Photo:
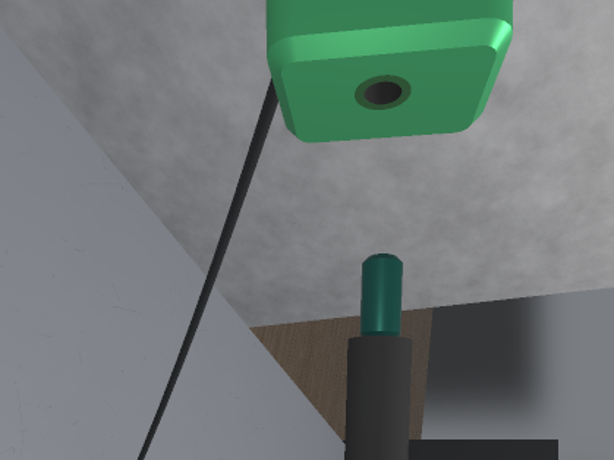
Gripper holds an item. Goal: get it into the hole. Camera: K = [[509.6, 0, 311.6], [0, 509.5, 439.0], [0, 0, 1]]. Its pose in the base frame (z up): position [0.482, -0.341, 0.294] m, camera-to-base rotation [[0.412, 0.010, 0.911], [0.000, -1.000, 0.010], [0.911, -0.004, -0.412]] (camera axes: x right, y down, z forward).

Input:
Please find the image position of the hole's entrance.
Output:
(382, 93)

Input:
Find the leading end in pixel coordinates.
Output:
(382, 257)

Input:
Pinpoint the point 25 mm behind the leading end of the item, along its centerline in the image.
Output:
(376, 442)

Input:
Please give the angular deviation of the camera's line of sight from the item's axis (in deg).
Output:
74°

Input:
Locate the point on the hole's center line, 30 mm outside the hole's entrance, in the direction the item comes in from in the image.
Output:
(384, 295)

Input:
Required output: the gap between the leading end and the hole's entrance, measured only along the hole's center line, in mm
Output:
27.0 mm

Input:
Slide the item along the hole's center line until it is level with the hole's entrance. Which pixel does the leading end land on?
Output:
(381, 48)

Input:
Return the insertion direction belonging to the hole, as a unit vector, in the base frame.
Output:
[-0.07, 1.00, 0.02]

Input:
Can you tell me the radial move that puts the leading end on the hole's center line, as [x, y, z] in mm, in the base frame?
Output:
[9.4, 0.7, -2.6]

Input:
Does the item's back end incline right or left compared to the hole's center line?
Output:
Left

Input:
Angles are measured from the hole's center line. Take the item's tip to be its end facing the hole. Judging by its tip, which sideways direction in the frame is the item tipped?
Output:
Right

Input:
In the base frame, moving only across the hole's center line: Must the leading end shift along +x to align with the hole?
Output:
Yes

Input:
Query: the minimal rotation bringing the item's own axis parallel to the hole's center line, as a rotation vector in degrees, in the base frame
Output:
[-2, 0, 1]

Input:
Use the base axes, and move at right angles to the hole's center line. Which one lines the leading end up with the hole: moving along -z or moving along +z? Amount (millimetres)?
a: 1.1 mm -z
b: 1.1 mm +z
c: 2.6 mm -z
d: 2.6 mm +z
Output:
c

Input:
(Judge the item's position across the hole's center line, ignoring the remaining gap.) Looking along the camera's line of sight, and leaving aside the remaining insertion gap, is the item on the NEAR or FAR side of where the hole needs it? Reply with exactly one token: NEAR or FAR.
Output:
NEAR

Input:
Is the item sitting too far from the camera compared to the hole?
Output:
No
